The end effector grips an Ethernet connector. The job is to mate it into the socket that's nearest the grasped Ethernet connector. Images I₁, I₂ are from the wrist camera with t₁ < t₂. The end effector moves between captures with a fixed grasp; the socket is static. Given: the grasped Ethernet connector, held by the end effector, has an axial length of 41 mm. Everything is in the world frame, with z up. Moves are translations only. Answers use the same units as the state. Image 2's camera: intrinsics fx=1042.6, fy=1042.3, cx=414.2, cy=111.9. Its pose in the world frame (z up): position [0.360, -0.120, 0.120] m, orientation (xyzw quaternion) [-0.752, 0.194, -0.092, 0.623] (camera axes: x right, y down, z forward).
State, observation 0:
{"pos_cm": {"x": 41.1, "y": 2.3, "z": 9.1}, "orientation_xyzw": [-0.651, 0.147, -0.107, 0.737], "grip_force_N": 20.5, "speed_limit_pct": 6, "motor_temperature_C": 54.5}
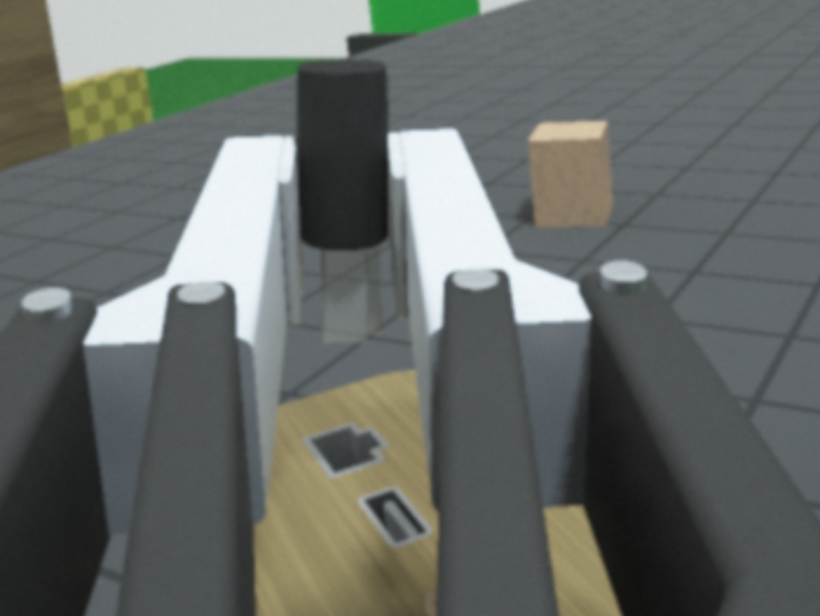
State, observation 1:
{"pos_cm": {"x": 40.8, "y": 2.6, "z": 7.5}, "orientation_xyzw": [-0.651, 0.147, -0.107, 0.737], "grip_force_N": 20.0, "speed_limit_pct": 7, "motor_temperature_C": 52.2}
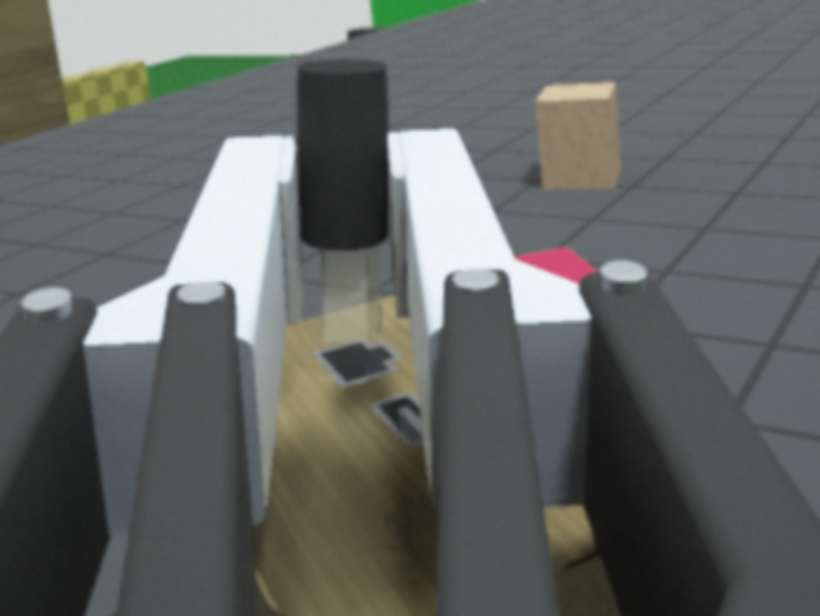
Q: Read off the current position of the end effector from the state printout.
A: {"x": 40.8, "y": 2.6, "z": 7.5}
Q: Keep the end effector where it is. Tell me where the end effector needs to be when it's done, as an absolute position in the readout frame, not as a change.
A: {"x": 40.8, "y": 2.6, "z": 7.5}
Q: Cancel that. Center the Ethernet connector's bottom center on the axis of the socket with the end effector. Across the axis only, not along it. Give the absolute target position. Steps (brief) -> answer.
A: Now at {"x": 40.8, "y": 2.6, "z": 7.5}
Move by {"x": 0.0, "y": -0.1, "z": 0.0}
x: 40.8 + 0.0 = 40.8
y: 2.6 - 0.1 = 2.5
z: 7.5 + 0.0 = 7.5
=> {"x": 40.8, "y": 2.5, "z": 7.5}
